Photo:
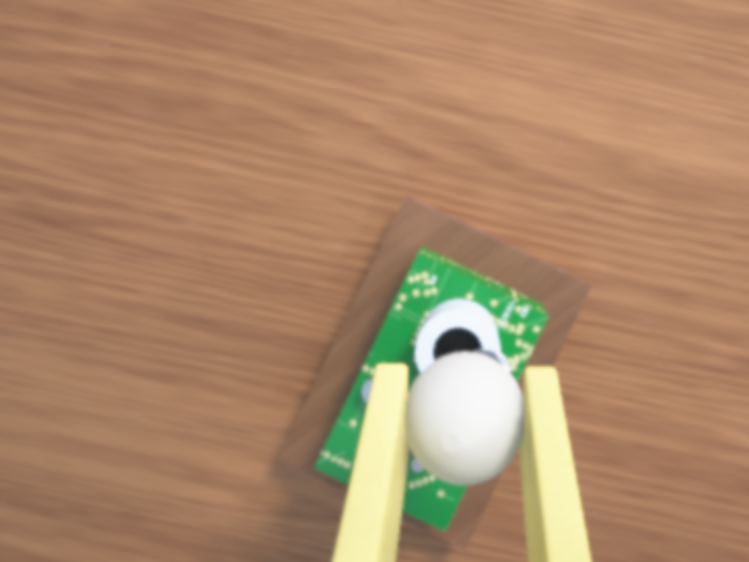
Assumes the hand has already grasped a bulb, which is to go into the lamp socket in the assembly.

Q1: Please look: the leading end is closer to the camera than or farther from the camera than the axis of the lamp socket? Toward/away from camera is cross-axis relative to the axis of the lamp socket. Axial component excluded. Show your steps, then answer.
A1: Leading end at (487, 373), lamp socket at (458, 352)
Gap along the axis ≈ 10.6 mm
Pushed straight in, it lands at (486, 359)
Its miss has a component of 7.4 px farther from the camera
Scale that way ≈ 3.96 px/mm
Offset = 7.4 / 3.96 = 1.9 mm
So: Farther
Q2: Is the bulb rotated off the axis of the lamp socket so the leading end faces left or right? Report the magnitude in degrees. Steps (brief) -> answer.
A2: Leading end at (487, 373)
30 mm back along its center line: (460, 424)
If it were straight, that would be at (492, 426)
The difference has a component of 32.1 px left
At about 5.41 px/mm, that's 32.1 / 5.41 = 5.9 mm
Its rear end leans asin(5.9 / 30) = 11° that way, so its leading end points right
So: Right, 11°
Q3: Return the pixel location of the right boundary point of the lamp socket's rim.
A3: (483, 351)
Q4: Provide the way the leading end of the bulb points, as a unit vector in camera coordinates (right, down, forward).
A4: [0.20, 0.02, 0.98]
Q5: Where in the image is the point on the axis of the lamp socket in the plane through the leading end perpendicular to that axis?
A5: (457, 365)
